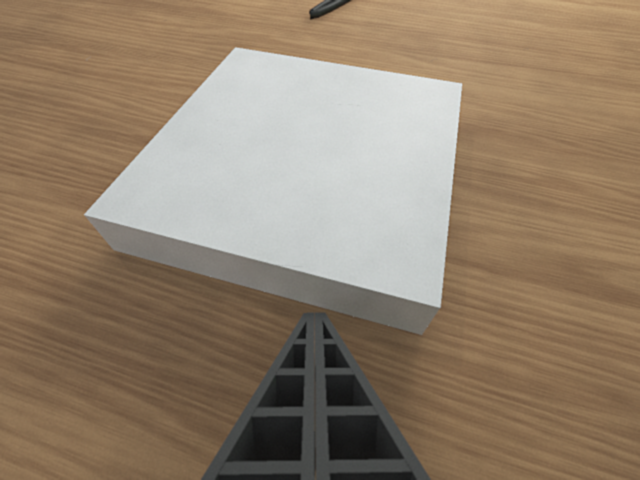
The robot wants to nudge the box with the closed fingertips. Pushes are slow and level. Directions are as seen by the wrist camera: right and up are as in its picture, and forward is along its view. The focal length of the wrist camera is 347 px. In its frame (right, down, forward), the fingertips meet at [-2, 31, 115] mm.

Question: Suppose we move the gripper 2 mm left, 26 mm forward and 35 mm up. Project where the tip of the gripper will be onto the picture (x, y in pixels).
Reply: [309, 229]

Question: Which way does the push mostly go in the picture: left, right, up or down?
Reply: up

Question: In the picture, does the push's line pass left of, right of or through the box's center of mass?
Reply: Through it

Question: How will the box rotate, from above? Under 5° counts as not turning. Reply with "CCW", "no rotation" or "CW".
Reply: no rotation

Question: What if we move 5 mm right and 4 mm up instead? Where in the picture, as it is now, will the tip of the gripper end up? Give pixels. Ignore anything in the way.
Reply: [329, 323]

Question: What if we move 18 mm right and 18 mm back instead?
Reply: [380, 352]
